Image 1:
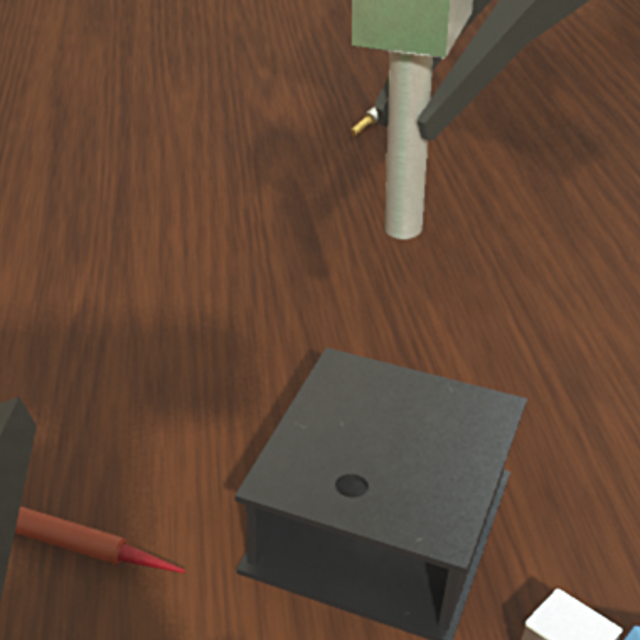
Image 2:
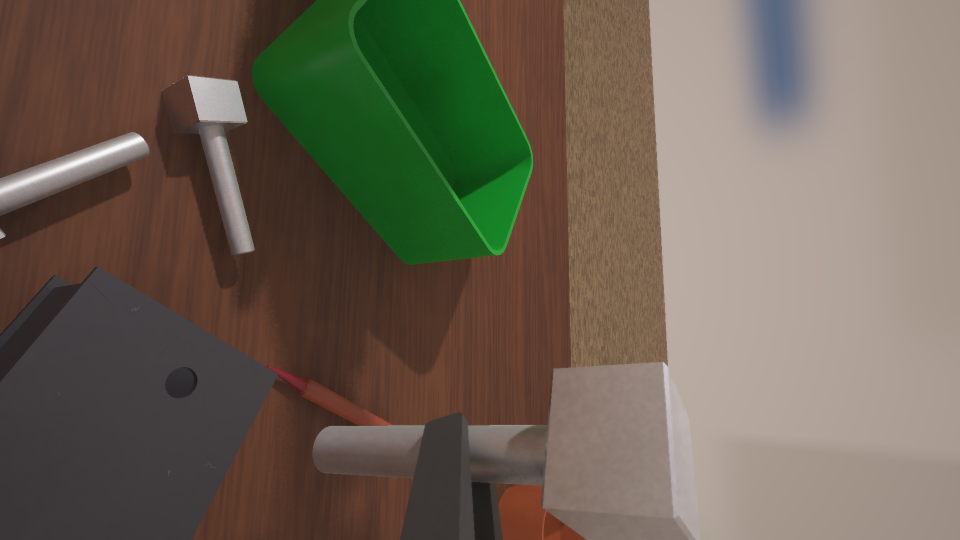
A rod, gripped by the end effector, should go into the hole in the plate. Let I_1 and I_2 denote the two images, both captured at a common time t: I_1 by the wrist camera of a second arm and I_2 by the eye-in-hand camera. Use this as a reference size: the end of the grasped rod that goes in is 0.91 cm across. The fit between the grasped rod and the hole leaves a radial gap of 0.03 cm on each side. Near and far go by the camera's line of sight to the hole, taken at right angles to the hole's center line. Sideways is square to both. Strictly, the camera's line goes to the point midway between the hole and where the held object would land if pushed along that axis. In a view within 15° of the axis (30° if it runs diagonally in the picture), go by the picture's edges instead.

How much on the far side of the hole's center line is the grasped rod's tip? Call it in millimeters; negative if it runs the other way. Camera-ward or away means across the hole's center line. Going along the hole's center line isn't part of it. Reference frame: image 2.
-7.2
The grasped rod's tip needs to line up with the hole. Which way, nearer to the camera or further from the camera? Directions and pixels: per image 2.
Further
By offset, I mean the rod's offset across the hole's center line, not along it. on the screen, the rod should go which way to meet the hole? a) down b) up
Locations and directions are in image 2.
b
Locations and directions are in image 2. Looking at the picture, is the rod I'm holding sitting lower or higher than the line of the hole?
lower
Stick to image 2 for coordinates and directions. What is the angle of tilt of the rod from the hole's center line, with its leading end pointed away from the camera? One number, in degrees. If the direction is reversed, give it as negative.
-3
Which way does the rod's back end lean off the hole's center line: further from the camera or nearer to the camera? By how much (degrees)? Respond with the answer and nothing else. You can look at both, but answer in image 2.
3° further
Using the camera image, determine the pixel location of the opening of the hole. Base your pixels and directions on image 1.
(351, 485)
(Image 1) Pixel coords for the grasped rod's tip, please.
(403, 229)
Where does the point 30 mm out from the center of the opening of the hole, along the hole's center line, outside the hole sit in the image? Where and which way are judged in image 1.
(358, 408)
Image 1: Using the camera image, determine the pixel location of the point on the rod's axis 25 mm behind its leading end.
(407, 140)
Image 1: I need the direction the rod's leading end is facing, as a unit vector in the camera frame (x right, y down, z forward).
[0.09, 0.69, 0.72]
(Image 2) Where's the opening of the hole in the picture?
(181, 382)
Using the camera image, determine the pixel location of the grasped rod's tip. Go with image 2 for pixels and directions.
(327, 449)
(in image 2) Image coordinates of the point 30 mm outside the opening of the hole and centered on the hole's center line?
(236, 388)
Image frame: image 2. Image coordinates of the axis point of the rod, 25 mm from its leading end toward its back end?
(428, 451)
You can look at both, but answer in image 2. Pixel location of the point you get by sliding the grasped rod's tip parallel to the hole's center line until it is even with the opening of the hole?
(145, 415)
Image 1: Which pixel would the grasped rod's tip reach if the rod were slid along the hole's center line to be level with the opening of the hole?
(378, 462)
